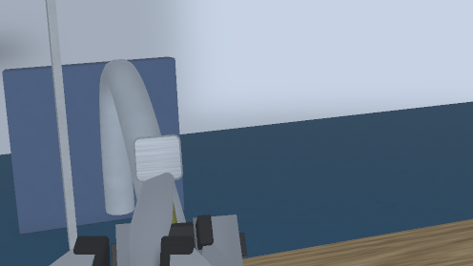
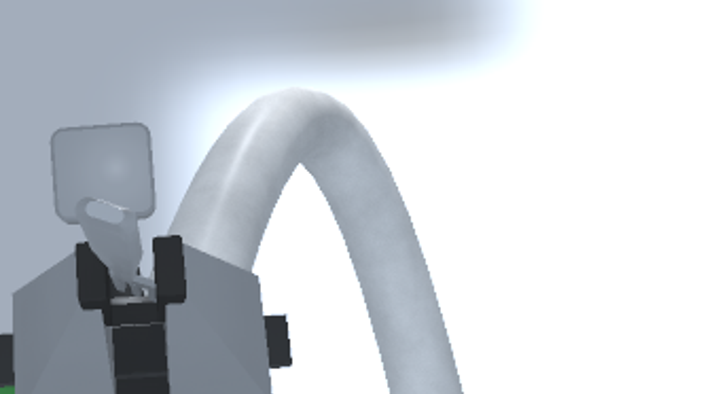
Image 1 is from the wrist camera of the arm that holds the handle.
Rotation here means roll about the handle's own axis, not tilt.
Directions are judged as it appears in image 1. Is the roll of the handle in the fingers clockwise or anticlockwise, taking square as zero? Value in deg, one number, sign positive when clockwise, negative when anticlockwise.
-22.3
